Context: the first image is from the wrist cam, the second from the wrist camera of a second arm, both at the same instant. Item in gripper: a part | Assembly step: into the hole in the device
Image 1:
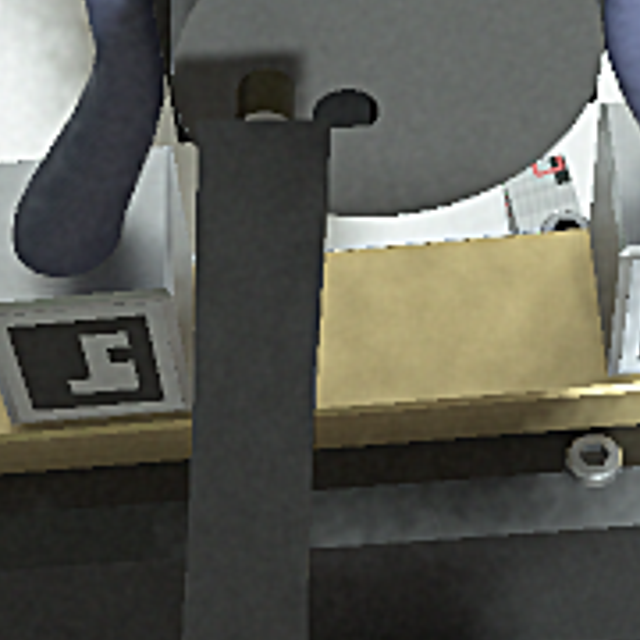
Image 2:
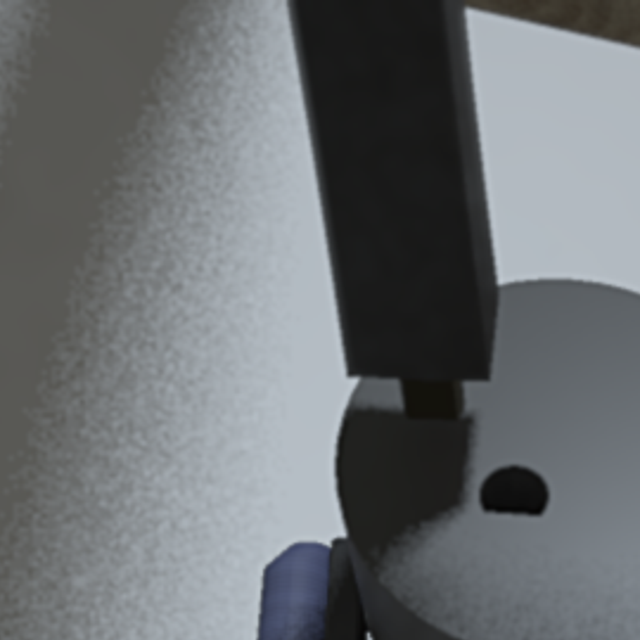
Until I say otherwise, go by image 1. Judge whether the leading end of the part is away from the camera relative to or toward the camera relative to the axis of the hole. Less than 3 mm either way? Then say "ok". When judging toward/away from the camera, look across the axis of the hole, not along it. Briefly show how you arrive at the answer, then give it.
Image 1: tip at [266, 91], hole at [345, 112]
Image 2: tip at [434, 406], hole at [514, 495]
Let g be the gap along the axis, d the offset away from image 1's camera, and s the offset to the right in image 1
s ≈ -5.0 mm
In image 1 it looks -1.7 mm out along the axis: 0.74 g + 0.67 d + 0.02 s = -1.7
In image 2 it looks 5.4 mm out along the axis: 0.5 g - 0.87 d - 0.02 s = 5.4
Solving: g = 2.2 mm, d = -4.8 mm
So: Toward
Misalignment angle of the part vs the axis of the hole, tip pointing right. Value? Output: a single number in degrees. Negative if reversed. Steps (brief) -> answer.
Tip at [266, 91]
30 mm back along its center line: [252, 464]
If it were straight, that would be at [279, 496]
The difference has a component of 23.7 px left
At about 17.9 px/mm, that's 23.7 / 17.9 = 1.3 mm
Its rear end leans asin(1.3 / 30) = 2° that way, so its tip points right
So: 2
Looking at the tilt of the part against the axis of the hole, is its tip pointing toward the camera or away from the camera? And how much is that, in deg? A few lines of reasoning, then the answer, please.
Tip at [266, 91]
30 mm back along its center line: [252, 464]
If it were straight, that would be at [279, 496]
The difference has a component of 30.5 px toward the camera
At about 9.6 px/mm, that's 30.5 / 9.6 = 3.2 mm
Its rear end leans asin(3.2 / 30) = 6° that way, so its tip points away from the camera
So: 6° away
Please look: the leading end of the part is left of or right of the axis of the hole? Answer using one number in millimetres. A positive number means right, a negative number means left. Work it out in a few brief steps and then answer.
Tip at [266, 91], hole at [345, 112]
Gap along the axis ≈ 2.2 mm
Pushed straight in, it lands at [266, 64]
Its miss has a component of 77.5 px left
Scale that way ≈ 15.51 px/mm
Offset = 77.5 / 15.51 = 5.0 mm
So: -5.0
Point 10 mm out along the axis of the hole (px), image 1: [352, 234]
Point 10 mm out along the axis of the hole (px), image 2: [514, 402]
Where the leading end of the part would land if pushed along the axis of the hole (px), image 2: [436, 426]
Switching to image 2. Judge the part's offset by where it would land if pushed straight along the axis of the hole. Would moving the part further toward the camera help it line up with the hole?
Yes
